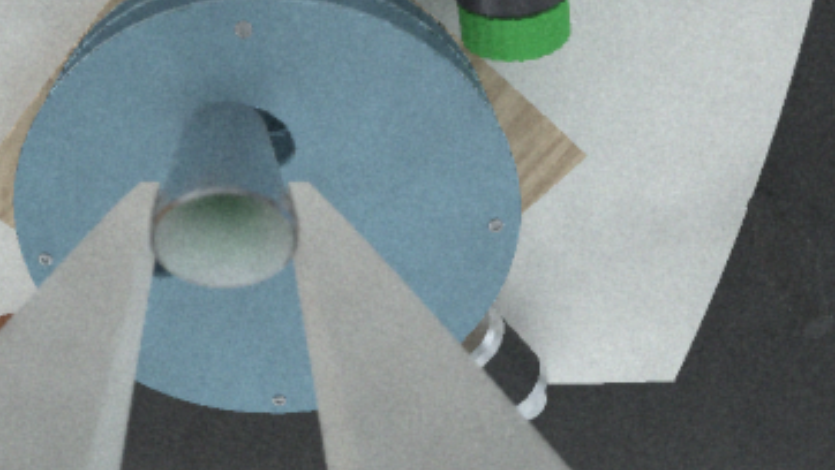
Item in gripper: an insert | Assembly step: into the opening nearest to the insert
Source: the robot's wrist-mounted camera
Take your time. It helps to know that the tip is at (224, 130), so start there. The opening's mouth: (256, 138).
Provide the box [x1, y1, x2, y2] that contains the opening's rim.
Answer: [218, 106, 293, 168]

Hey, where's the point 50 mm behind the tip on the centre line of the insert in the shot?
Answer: (224, 174)

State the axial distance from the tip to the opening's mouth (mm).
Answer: 5 mm

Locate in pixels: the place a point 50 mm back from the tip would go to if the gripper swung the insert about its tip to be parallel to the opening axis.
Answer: (205, 250)

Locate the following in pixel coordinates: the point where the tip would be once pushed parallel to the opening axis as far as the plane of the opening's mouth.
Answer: (225, 121)

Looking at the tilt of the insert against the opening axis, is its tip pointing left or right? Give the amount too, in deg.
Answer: left, 2.3 degrees

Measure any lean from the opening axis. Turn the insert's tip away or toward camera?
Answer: toward

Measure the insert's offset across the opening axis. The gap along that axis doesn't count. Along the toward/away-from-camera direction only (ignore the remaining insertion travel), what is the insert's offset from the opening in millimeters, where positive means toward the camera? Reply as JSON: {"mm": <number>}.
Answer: {"mm": 4}

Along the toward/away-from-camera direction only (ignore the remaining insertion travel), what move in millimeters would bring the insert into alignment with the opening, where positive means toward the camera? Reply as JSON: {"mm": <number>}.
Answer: {"mm": -4}

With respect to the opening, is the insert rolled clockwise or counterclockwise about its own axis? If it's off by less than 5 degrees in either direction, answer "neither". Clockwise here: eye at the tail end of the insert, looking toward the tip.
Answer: counterclockwise

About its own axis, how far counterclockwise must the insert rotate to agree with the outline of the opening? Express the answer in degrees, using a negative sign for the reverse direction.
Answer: -38.6
